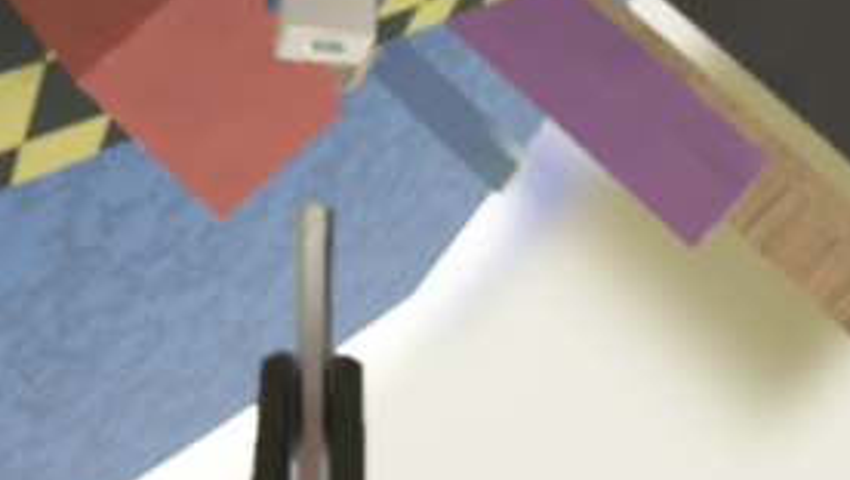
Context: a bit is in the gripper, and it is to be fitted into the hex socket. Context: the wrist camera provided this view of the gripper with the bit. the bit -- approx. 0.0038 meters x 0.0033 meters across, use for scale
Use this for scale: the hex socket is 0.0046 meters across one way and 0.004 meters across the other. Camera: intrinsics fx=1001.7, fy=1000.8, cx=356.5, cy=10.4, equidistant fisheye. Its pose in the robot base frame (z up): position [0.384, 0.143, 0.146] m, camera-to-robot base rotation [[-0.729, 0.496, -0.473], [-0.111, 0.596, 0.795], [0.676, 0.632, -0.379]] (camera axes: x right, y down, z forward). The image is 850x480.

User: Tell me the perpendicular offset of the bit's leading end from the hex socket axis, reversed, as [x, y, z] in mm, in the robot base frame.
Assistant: [-0.2, -0.3, 0.3]
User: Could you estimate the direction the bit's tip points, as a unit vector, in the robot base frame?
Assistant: [-0.63, -0.29, -0.72]
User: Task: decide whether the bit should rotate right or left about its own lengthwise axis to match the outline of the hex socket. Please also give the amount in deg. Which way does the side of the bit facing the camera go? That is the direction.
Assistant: Unclear from this view: somewhere between 0 degrees and 40 degrees right. I'd look again from closer, or from another side.
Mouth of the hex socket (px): (324, 48)
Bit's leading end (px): (315, 207)
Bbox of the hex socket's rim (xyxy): [304, 41, 343, 55]
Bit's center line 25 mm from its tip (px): (312, 446)
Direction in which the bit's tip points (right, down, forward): [0.01, -0.94, 0.34]
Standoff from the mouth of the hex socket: 17.7 mm
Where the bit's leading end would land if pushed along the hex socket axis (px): (321, 49)
